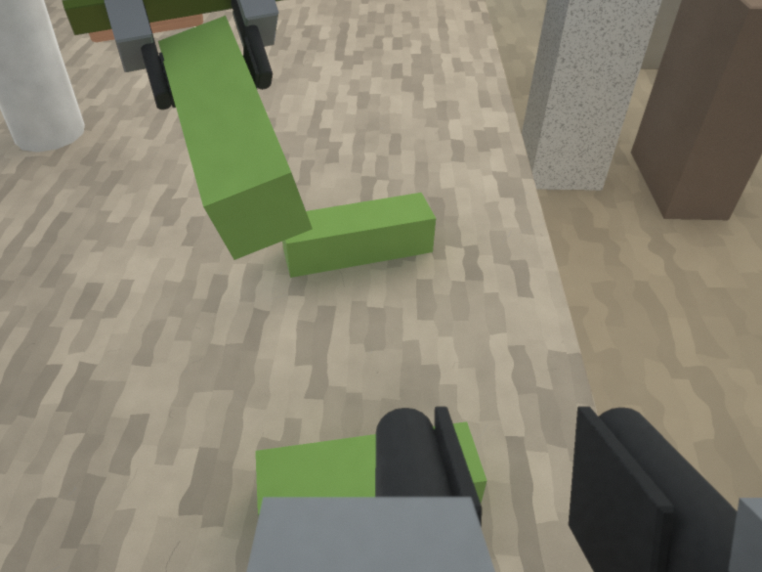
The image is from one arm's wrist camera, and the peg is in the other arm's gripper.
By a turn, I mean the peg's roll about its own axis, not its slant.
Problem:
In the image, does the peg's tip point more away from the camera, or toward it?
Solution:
toward
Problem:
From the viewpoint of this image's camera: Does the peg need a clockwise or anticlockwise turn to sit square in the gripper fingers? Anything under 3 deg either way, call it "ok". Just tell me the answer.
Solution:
clockwise
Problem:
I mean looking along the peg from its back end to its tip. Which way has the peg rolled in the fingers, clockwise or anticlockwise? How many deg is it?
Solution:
clockwise, 13 deg
